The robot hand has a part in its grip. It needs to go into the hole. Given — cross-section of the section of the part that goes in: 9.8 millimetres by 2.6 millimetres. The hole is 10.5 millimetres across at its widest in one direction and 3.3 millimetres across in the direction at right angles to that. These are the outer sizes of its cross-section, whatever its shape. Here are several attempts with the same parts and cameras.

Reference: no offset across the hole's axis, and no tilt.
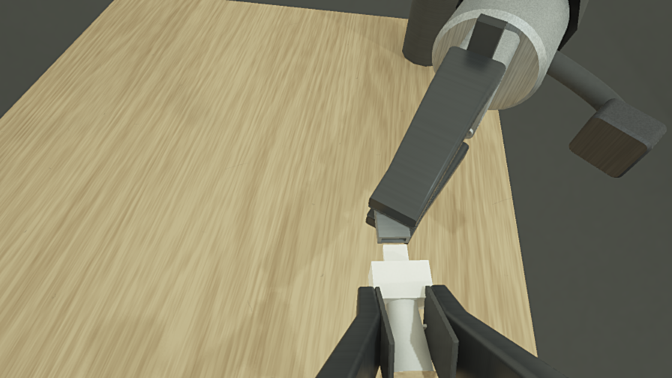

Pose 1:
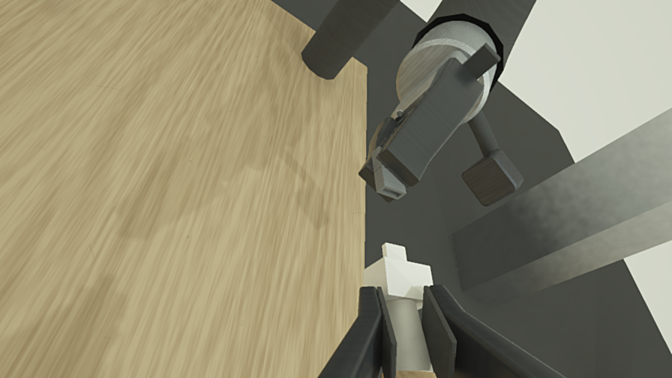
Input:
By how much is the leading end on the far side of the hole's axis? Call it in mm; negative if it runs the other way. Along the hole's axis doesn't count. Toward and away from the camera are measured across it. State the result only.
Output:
-4

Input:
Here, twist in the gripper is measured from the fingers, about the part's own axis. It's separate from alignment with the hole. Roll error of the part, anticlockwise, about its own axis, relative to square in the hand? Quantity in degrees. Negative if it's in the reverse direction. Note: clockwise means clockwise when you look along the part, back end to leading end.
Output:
-28

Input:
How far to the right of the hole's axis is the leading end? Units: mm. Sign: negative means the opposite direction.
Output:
-3

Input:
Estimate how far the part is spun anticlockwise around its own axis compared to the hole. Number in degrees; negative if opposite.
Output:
5

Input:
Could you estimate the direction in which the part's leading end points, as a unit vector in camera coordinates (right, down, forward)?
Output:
[-0.03, -0.84, 0.55]

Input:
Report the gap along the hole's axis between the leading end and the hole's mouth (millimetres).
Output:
29

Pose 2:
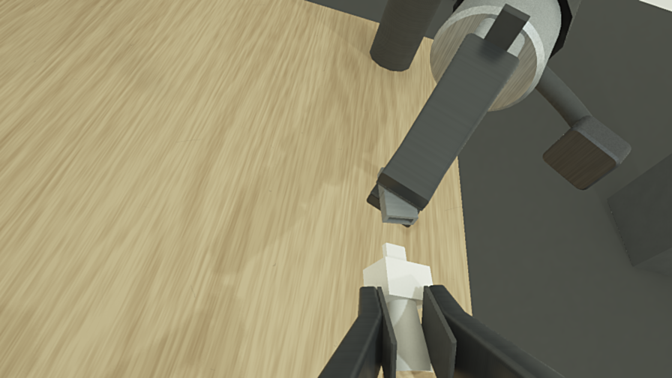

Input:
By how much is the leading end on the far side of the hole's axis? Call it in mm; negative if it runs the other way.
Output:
11

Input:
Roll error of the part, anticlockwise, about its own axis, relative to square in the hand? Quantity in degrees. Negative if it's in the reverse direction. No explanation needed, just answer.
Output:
-30

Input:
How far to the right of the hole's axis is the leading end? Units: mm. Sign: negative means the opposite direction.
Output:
-4

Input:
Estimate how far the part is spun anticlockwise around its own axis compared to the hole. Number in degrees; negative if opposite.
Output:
-18

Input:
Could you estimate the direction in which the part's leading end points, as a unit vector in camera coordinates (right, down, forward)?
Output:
[-0.03, -0.84, 0.55]

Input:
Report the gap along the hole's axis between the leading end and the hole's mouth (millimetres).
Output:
6

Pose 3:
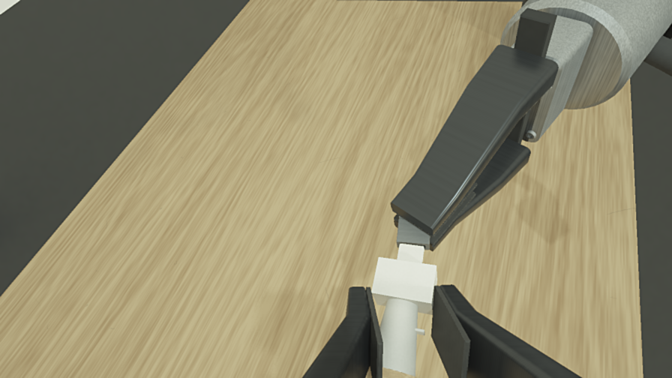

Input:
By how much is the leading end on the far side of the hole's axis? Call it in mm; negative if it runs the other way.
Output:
-3

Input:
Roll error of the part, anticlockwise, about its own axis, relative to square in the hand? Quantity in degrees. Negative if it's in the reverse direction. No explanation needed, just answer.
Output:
15

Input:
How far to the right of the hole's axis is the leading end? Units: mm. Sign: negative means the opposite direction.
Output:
0

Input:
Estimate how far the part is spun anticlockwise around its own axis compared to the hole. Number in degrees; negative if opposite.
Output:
1

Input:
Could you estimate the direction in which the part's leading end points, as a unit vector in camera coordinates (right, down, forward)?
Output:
[0.25, -0.84, 0.49]

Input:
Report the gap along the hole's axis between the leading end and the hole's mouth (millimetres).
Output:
2

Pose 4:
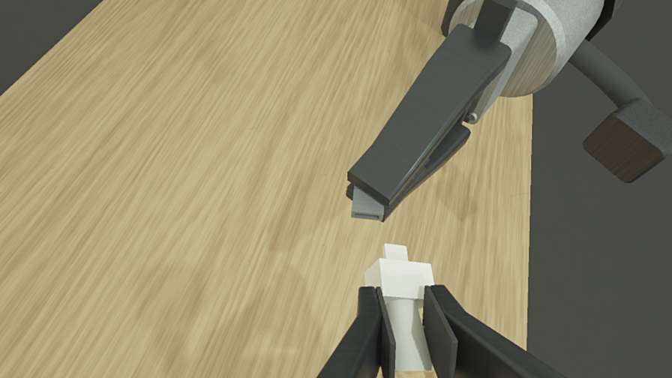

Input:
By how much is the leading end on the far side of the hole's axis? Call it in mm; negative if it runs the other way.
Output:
6

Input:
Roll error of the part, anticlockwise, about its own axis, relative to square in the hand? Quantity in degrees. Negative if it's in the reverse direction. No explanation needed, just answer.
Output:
-18

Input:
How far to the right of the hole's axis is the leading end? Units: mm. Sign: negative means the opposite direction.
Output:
12

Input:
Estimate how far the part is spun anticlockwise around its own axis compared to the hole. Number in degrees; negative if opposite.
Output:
-18

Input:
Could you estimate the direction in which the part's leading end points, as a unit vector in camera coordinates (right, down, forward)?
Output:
[-0.03, -0.84, 0.55]

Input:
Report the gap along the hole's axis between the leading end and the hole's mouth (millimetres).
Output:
10

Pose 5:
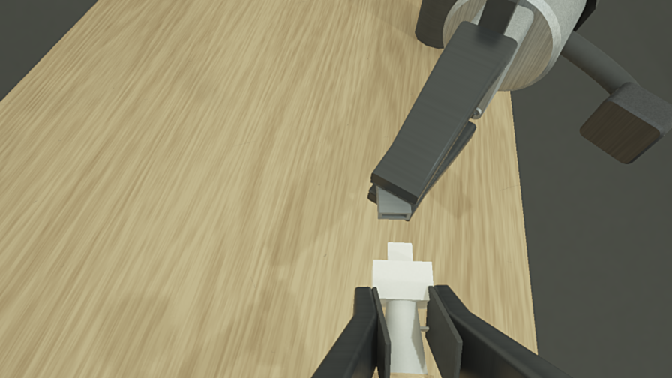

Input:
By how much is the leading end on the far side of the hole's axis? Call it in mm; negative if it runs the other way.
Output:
4

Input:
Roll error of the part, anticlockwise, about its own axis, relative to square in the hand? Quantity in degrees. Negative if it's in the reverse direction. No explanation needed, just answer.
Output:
3

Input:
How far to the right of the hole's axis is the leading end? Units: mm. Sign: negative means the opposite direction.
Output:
1

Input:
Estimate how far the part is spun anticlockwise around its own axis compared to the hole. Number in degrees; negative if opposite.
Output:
3

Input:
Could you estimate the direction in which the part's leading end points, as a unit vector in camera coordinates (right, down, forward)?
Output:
[0.05, -0.88, 0.48]

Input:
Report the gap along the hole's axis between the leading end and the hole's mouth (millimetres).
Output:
11

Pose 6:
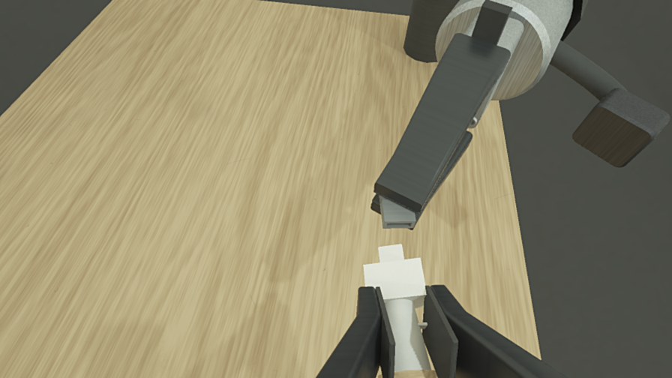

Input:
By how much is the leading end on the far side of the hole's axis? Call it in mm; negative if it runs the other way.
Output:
3

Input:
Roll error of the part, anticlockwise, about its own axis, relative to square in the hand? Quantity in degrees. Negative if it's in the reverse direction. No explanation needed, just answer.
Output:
13

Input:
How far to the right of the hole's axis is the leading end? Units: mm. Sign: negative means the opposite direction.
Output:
-5

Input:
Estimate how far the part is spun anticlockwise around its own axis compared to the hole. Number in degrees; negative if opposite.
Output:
13

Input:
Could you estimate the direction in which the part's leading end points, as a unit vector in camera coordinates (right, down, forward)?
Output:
[-0.04, -0.82, 0.57]

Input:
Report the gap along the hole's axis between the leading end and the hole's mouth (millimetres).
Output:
8

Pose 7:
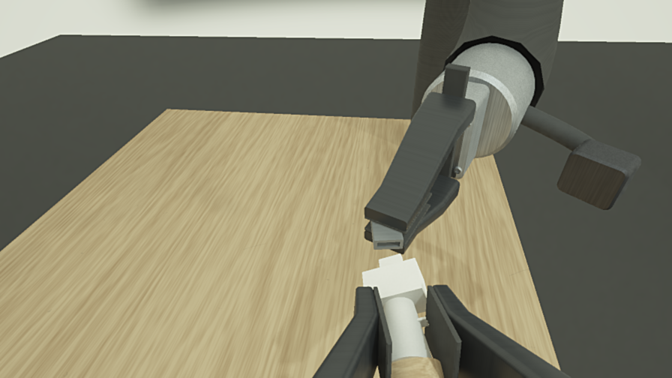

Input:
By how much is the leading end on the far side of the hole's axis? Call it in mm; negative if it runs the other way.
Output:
-3

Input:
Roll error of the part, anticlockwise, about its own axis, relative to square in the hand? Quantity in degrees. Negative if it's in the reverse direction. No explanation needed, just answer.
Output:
22

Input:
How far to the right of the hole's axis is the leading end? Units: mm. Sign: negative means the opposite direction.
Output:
0

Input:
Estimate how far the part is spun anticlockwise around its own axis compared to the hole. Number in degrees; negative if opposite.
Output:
19

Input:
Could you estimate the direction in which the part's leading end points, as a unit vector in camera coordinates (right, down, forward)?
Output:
[-0.02, -0.62, 0.78]

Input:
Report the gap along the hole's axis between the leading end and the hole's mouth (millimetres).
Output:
10
